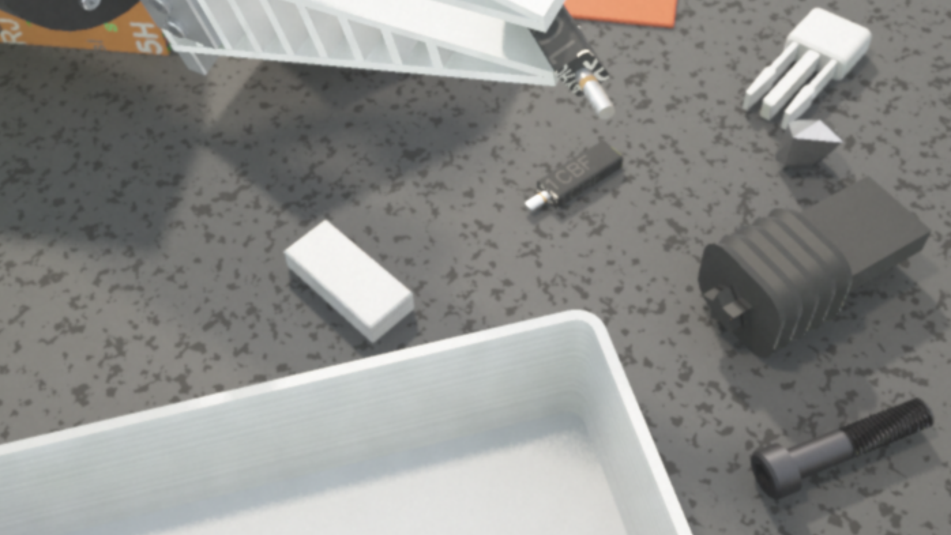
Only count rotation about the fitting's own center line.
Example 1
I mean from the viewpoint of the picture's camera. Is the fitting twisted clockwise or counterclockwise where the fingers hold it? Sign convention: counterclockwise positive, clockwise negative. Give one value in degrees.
20
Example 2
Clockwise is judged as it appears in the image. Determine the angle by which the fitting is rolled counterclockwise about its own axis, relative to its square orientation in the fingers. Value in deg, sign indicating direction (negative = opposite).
20
